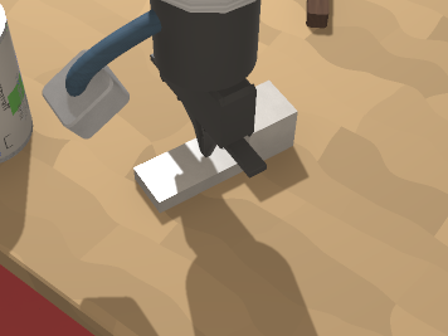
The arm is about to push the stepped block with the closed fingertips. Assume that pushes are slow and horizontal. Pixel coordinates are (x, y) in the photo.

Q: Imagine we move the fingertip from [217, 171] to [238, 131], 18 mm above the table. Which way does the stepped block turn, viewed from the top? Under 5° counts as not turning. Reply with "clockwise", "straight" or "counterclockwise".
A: straight
